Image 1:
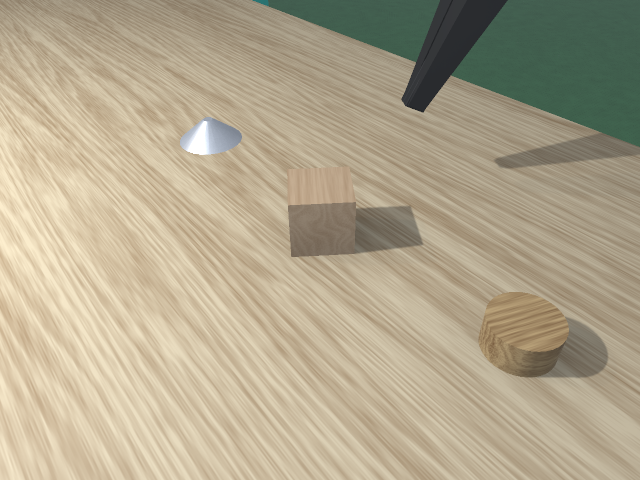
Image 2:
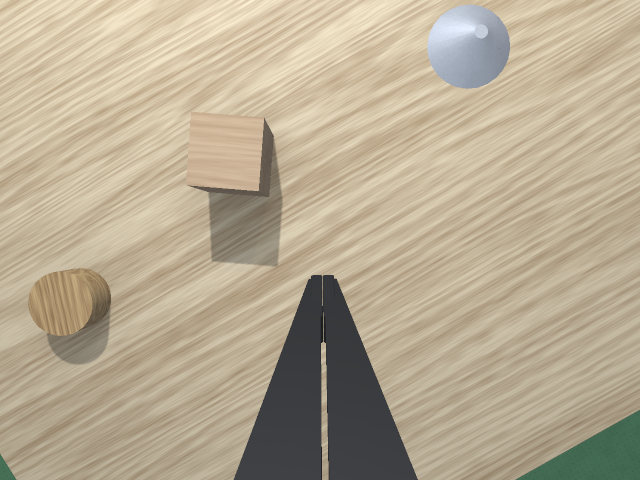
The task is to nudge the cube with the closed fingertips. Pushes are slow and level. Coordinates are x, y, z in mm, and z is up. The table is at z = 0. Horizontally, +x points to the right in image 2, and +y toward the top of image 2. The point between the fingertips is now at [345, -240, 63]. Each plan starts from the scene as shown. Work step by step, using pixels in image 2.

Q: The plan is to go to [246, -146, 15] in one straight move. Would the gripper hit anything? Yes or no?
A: Path of the gripper's tip: [322, 287] to [163, 124]
Height above the table: 63 mm to 15 mm
After 73 mm, a finger hits the cube at [242, 189].
Answer: Yes

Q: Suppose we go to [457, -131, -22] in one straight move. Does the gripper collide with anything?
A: Path of the gripper's tip: [322, 287] to [478, 117]
Height above the table: 63 mm to -22 mm
After 125 mm, a finger hits the table at [443, 166].
Answer: Yes.

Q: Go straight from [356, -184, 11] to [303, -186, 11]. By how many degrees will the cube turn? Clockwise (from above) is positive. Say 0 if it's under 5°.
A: Center of mass: [233, 158]
Path: [340, 185] to [257, 190]
Looking along the push, its line passes 19 mm left of the center of mass.
Pushing on the left turns it clockwise.
Answer: 24

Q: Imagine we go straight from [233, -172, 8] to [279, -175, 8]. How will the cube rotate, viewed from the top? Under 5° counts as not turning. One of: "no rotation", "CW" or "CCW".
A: Center of mass: [233, 158]
Path: [149, 167] to [220, 173]
Looking along the push, its line passes 8 mm right of the center of mass.
Pushing on the right turns it counterclockwise.
Answer: CCW

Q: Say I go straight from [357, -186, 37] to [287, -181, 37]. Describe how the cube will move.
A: Center of mass: [233, 158]
Path: [344, 185] to [220, 175]
Looking along the push, its line passes 13 mm left of the center of mass.
Pushing on the left turns it clockwise.
Answer: It slides, and turns clockwise by about 35° (seen from above).

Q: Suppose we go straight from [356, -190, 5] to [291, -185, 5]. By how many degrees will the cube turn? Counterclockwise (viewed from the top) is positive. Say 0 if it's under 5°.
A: Center of mass: [233, 158]
Path: [339, 196] to [240, 188]
Looking along the push, its line passes 16 mm left of the center of mass.
Pushing on the left turns it clockwise.
Answer: -41
